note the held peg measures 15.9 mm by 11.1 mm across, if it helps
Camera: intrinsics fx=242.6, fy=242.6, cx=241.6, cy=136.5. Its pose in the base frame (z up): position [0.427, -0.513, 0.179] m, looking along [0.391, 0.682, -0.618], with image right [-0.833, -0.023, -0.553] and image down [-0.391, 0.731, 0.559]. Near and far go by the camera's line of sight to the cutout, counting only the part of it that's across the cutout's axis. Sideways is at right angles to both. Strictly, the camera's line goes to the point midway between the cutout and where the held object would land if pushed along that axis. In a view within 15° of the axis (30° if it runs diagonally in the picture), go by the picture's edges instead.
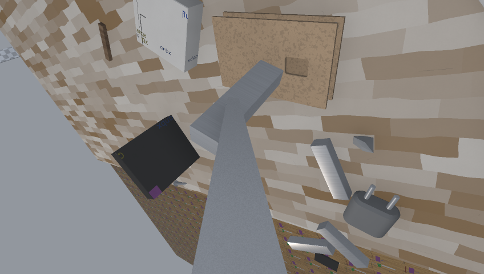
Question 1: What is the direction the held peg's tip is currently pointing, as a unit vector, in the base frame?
[0.03, -0.09, -1.00]
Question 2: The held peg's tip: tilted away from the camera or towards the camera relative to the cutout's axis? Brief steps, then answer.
If it were straight, the held peg would be seen about 37° from end-on
It's seen about 40° from end-on
Its rear end leans 40 - 37 = 3° away from the camera, so its tip points towards the camera
Final answer: Towards
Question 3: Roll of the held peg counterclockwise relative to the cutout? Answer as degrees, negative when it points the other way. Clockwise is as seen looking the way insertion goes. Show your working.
Across its tip, its midline runs from x=258, y=67 to x=281, y=78
Matched to the cutout, that would run from x=258, y=70 to x=281, y=74
So it's rolled about 18° clockwise
Final answer: -18
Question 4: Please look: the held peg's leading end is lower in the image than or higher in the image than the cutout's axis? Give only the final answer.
Higher
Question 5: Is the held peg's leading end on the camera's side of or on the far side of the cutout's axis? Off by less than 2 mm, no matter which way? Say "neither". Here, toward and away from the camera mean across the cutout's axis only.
Camera's side
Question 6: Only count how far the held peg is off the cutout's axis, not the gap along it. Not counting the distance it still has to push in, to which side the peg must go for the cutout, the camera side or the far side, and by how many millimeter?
To the far side, 7.6 mm.
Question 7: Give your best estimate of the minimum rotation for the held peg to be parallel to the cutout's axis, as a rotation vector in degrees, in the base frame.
[5, 2, 0]
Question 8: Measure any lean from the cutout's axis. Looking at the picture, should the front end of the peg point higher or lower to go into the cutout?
lower
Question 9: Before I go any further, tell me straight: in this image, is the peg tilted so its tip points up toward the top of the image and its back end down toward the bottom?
Yes
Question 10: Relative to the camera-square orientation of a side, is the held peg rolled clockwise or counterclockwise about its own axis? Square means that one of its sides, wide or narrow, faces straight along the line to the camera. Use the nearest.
Counterclockwise
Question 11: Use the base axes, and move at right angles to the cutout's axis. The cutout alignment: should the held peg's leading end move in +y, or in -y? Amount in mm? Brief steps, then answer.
Move down in the image ≈ 8.6 mm, along [-0.80, 0.60, 0.00]
Move away from the camera ≈ 7.6 mm, along [0.60, 0.80, 0.00]
y: 8.6 × 0.6 + 7.6 × 0.8 = 11.2 mm
Final answer: +y, 11.2 mm
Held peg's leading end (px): x=270, y=72
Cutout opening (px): x=296, y=67
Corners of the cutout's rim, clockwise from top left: x=284, y=56, x=308, y=59, x=307, y=77, x=284, y=73
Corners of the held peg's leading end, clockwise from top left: x=260, y=59, x=283, y=70, x=279, y=85, x=257, y=74
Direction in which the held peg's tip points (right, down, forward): [0.53, -0.63, 0.57]
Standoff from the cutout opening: 37.8 mm
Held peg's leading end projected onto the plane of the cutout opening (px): x=295, y=51
